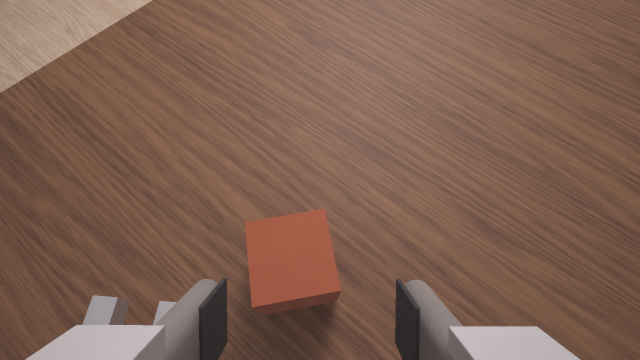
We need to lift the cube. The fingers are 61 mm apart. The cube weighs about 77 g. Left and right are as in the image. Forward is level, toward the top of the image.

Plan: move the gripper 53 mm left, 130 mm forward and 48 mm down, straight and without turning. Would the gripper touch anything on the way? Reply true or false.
false
